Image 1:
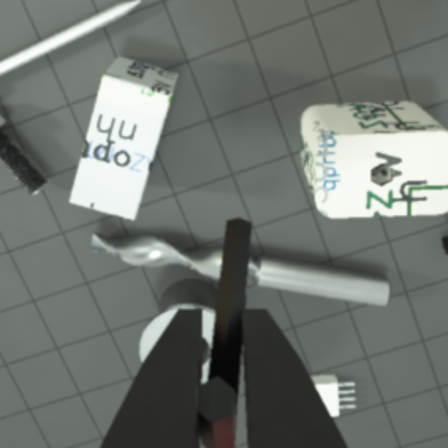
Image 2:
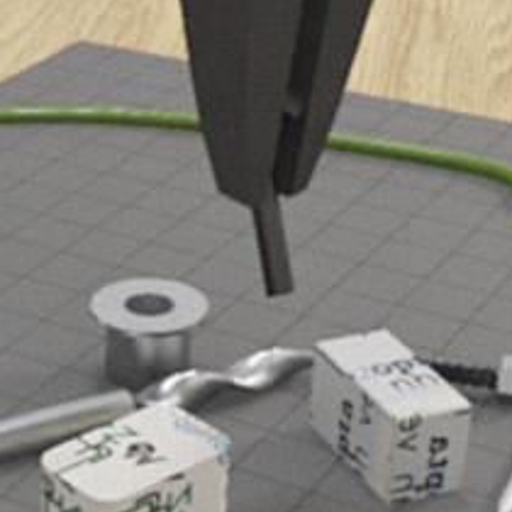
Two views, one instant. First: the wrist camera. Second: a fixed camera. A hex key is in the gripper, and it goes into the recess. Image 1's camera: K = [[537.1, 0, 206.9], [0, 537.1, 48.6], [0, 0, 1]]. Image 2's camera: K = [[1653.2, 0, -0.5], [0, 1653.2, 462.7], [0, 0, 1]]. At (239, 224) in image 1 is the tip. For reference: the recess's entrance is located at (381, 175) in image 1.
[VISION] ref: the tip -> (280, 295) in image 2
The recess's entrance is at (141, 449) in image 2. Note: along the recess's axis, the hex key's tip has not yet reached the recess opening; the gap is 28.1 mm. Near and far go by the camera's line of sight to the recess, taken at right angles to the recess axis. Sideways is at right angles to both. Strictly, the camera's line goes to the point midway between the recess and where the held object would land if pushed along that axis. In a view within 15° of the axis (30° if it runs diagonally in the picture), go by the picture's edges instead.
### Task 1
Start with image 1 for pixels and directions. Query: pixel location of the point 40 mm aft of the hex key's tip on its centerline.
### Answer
(221, 398)
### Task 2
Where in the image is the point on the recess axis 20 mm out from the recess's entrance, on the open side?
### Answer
(403, 207)
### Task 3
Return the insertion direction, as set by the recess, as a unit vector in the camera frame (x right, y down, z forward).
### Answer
[0.02, -0.21, 0.98]
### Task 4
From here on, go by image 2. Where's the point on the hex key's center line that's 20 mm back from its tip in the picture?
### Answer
(267, 215)
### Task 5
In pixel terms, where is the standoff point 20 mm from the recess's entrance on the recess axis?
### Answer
(143, 378)
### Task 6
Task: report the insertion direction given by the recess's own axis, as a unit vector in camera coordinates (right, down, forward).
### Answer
[0.02, 0.84, 0.54]
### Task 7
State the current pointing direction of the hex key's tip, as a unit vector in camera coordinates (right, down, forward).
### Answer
[0.19, 0.98, 0.10]
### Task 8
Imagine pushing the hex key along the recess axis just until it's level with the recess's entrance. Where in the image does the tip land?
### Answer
(273, 392)
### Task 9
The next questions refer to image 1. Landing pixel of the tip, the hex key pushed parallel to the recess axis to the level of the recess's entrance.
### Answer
(235, 176)
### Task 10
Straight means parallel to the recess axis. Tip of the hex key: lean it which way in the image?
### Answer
Left
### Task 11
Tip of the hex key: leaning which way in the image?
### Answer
Right
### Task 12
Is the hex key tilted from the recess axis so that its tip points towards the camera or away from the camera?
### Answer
Towards
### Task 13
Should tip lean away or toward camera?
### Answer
away
